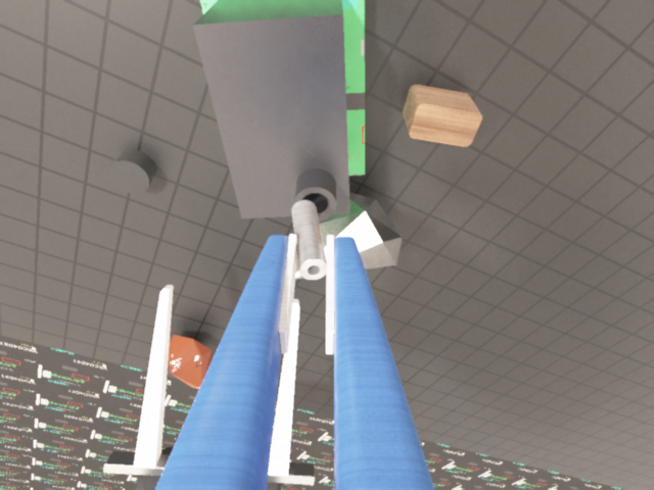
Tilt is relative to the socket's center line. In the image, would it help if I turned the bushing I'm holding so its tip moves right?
Yes
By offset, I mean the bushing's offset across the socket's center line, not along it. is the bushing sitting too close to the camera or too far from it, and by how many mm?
too close to the camera, 4 mm
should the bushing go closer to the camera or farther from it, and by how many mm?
farther from the camera, 4 mm
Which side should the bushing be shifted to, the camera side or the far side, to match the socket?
The far side, 4 mm.
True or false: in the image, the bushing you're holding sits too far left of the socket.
True
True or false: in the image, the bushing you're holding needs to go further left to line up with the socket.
False
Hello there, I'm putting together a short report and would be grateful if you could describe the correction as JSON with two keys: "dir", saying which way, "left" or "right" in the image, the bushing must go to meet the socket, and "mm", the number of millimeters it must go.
{"dir": "right", "mm": 4}
